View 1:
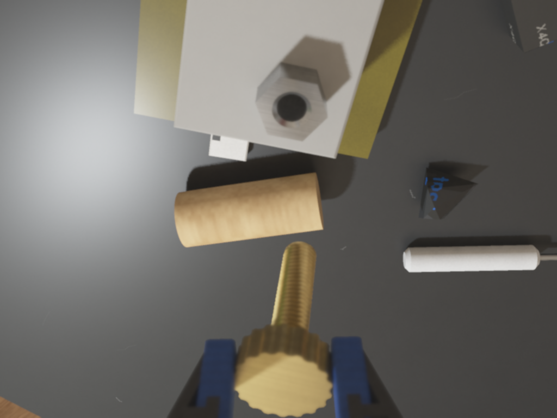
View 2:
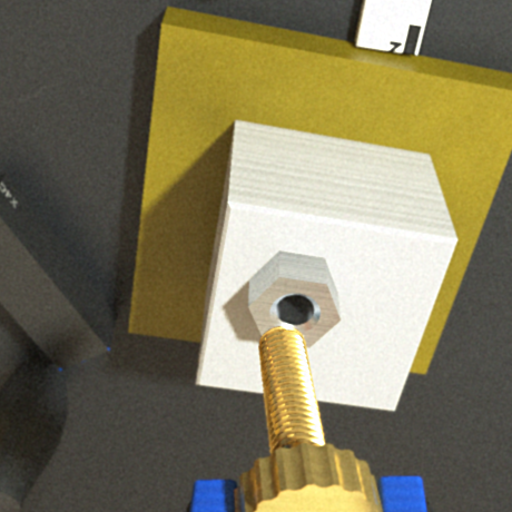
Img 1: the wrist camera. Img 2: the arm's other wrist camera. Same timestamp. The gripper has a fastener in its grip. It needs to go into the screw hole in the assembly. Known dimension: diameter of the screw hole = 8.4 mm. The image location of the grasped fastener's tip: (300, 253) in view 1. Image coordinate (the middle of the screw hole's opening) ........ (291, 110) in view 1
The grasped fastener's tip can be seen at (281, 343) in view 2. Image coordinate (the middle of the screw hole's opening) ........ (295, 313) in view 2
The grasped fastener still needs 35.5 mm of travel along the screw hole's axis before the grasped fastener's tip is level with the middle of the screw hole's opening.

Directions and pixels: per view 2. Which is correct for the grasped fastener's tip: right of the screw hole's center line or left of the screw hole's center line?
Left
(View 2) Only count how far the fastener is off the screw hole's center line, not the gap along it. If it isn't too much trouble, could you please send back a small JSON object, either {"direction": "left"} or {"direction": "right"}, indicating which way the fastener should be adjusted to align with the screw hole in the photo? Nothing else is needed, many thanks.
{"direction": "right"}
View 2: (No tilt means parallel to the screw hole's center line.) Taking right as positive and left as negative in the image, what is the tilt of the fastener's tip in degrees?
-5°
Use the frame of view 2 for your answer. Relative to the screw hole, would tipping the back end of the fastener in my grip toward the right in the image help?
No
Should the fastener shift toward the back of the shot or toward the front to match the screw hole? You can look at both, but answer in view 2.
Toward the back
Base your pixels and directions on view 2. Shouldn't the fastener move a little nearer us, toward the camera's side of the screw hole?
No
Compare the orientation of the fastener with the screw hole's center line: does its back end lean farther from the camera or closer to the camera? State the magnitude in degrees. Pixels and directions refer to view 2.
0°
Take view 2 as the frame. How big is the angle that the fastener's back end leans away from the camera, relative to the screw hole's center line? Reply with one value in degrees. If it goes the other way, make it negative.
0
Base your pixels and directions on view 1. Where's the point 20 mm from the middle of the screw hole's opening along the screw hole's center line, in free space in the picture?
(290, 146)
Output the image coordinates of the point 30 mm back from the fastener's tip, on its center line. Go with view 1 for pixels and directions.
(286, 349)
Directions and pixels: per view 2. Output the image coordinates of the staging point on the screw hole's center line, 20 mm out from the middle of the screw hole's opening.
(297, 375)
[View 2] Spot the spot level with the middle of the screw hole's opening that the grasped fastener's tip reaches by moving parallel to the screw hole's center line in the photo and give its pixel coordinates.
(280, 230)
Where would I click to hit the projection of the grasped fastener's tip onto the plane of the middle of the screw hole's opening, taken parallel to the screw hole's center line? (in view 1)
(300, 175)
